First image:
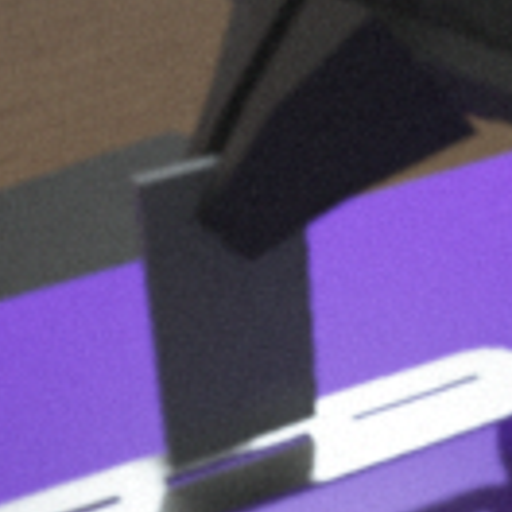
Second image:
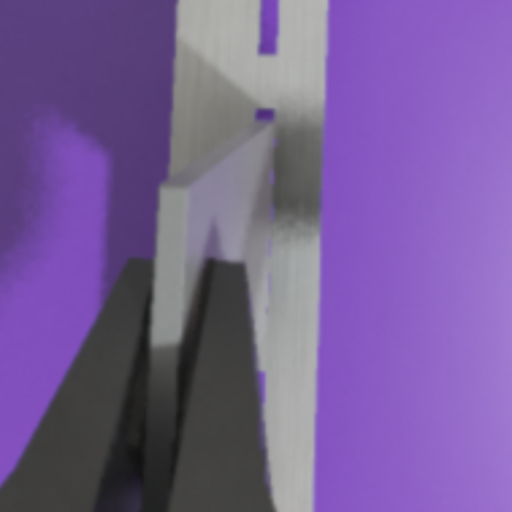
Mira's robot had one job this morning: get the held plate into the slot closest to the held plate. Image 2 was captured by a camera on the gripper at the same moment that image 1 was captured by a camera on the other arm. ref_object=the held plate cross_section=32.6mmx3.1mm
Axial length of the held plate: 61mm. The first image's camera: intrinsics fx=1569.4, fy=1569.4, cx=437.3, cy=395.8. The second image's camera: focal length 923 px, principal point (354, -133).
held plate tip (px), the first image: (244, 441)
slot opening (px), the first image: (240, 457)
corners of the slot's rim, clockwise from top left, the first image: (160, 479), (308, 429), (316, 436), (168, 487)
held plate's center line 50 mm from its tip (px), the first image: (223, 212)
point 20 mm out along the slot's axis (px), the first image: (233, 369)
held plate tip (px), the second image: (261, 222)
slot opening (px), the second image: (261, 209)
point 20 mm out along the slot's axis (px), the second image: (243, 242)
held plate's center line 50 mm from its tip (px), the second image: (189, 322)
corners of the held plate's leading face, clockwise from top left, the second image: (256, 119), (275, 120), (266, 328), (247, 327)
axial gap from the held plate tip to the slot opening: 0.0030 m
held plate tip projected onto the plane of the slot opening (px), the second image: (264, 218)
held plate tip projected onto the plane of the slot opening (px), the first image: (245, 454)

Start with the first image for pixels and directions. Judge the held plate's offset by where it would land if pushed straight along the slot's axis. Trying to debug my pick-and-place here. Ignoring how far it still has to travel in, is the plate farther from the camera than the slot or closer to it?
Farther

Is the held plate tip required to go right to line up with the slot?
no

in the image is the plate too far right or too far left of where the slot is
too far right

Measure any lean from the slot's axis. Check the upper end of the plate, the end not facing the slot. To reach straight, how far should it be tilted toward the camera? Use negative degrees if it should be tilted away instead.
-2°
